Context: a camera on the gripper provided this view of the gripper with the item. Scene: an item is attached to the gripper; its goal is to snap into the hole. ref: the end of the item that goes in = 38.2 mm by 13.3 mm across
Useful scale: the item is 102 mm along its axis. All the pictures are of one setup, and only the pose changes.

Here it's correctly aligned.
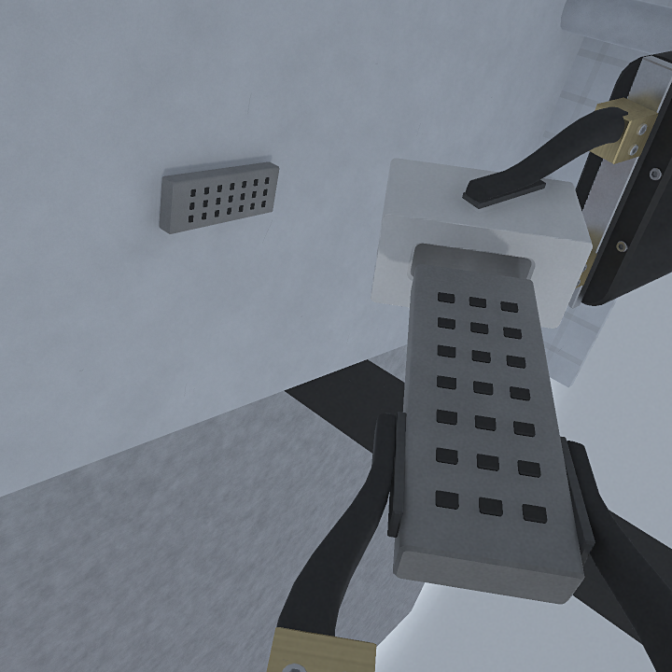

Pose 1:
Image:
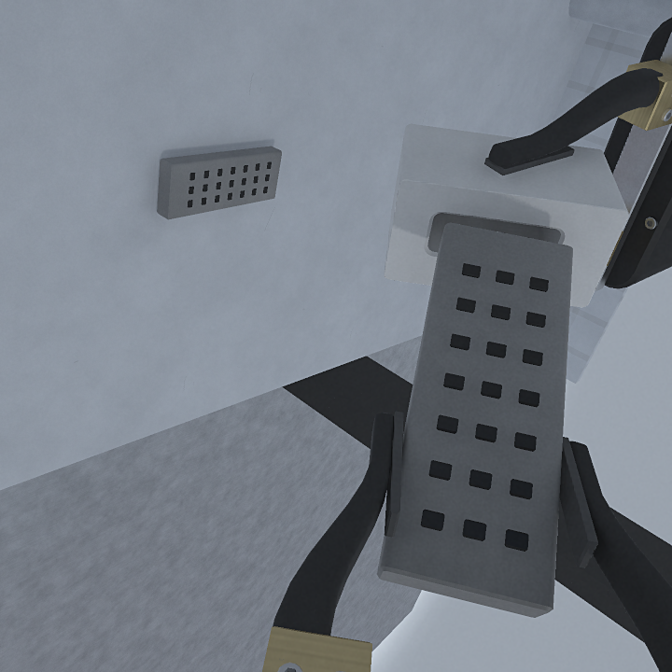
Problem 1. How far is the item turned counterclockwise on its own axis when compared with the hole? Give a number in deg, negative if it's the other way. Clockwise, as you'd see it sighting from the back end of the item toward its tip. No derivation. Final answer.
0

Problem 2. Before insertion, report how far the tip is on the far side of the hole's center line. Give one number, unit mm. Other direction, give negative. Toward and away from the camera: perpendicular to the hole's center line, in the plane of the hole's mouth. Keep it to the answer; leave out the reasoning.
-1.2

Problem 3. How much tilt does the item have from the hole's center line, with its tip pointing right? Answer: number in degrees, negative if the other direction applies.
10
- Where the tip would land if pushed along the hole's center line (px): [503, 237]

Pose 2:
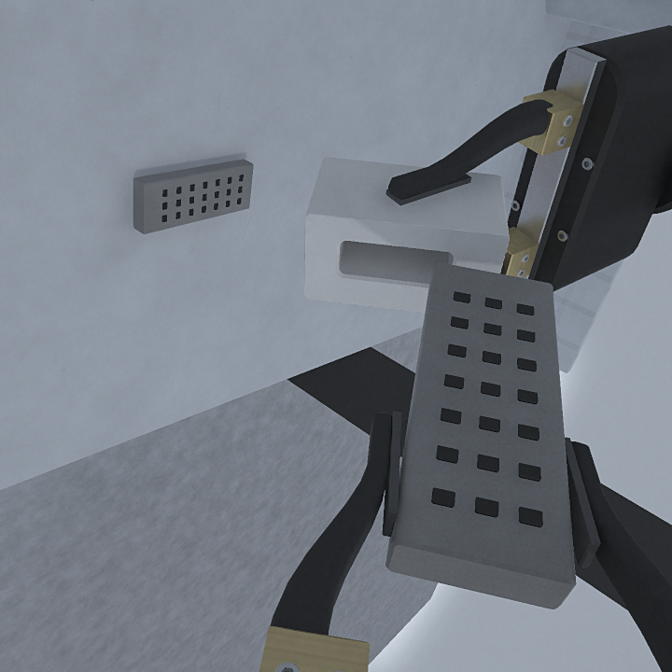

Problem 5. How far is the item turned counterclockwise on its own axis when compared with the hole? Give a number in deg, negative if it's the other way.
-2

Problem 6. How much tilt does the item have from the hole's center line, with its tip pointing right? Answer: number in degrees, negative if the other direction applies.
4
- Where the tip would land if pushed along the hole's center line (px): [487, 265]

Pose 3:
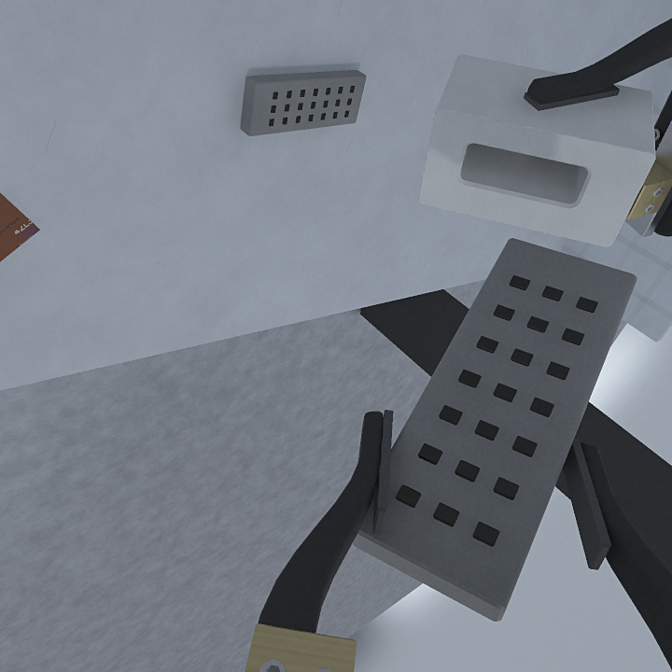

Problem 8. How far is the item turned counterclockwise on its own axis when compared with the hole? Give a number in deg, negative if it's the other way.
7

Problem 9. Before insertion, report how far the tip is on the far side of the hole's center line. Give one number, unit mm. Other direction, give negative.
11.4

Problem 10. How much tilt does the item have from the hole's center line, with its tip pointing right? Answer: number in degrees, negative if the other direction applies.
14
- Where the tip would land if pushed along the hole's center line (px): [573, 209]

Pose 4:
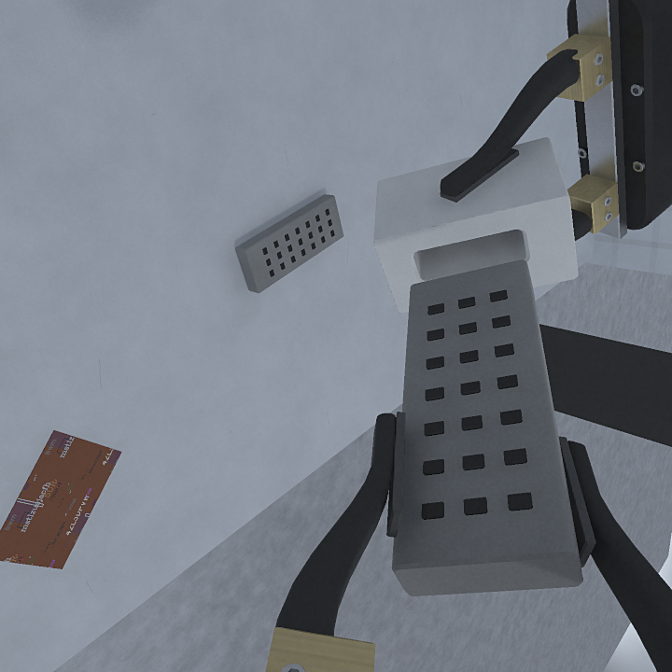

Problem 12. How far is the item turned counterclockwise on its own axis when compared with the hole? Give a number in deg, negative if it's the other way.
2

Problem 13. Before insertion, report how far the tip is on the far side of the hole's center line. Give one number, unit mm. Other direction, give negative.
-7.1

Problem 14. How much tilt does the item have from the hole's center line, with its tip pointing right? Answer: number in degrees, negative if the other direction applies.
2
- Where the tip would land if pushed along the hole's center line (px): [465, 242]

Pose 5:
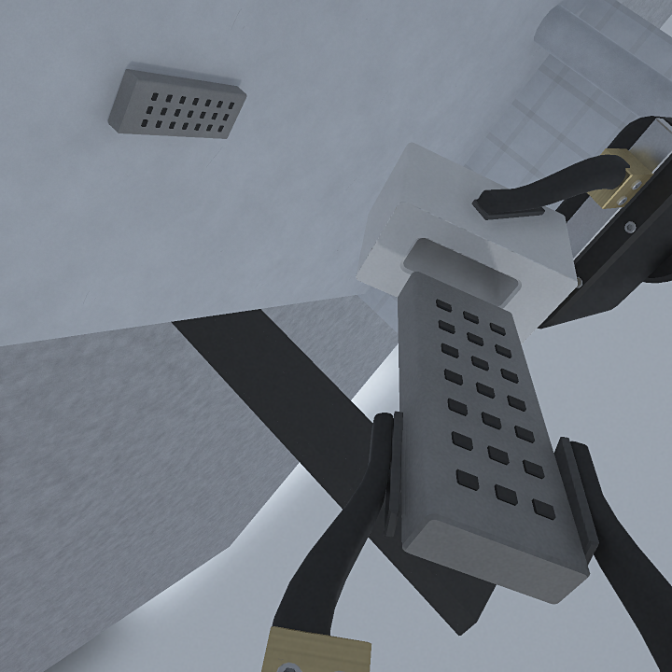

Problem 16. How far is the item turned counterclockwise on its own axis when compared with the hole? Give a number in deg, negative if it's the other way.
0

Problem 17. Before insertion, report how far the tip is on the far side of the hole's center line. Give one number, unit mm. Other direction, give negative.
3.7

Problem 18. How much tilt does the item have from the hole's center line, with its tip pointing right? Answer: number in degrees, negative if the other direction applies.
-6
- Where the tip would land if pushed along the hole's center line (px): [455, 283]

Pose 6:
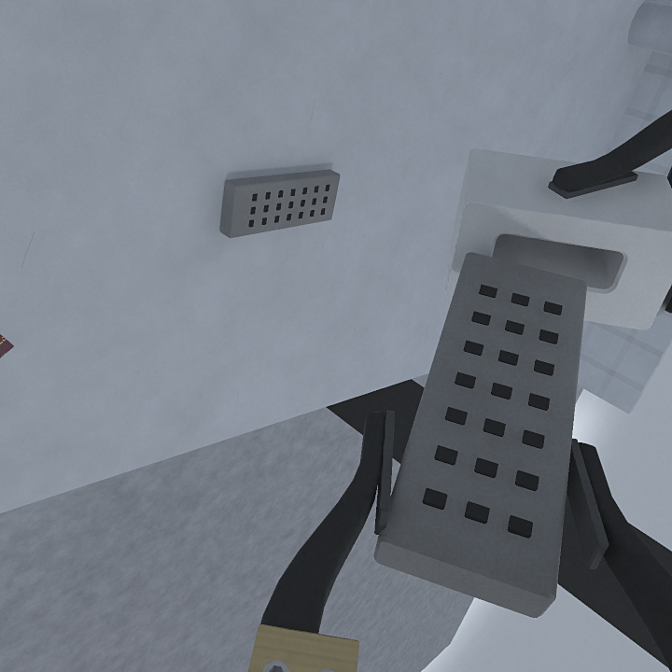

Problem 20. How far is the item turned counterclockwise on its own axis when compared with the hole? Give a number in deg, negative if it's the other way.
-2

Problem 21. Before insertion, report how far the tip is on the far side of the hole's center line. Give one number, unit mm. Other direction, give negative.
1.6

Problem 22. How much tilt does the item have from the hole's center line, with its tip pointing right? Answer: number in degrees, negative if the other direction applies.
9
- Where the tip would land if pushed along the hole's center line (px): [521, 271]

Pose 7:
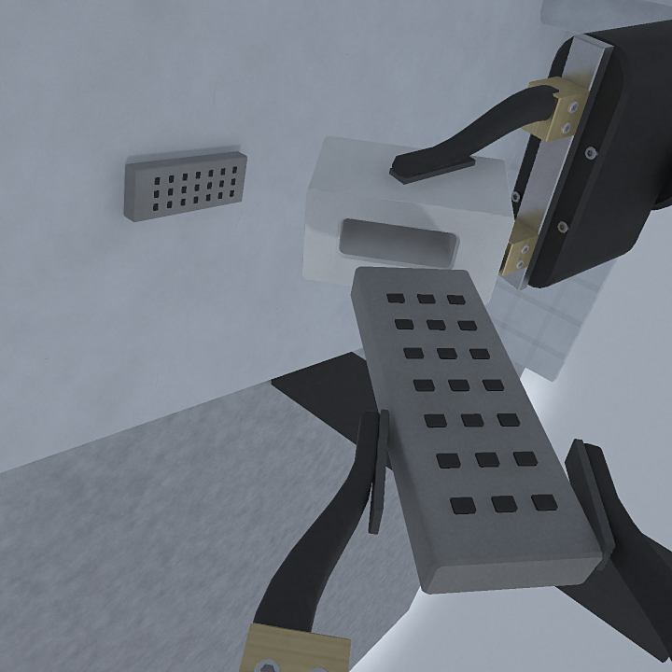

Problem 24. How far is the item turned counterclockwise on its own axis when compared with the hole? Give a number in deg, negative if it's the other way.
-3

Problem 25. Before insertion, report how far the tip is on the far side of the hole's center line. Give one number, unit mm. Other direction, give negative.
4.8

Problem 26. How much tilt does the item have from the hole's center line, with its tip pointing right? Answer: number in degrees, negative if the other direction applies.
-15
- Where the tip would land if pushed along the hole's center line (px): [410, 258]
